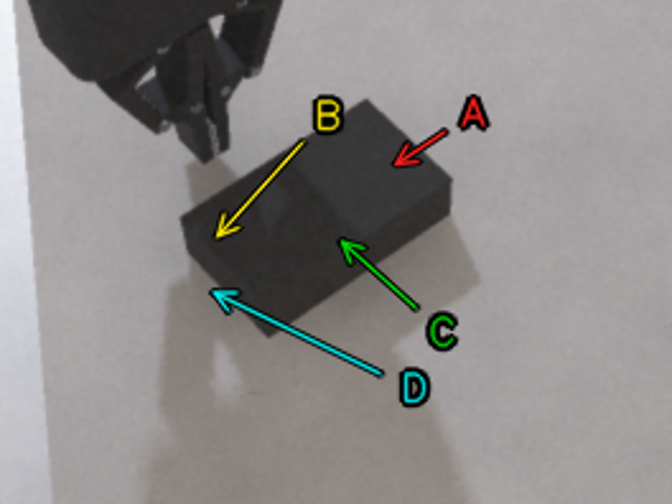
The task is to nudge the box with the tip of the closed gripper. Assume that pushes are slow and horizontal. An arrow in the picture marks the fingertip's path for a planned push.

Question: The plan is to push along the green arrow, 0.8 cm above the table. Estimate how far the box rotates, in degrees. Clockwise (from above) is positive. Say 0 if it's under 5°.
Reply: 0
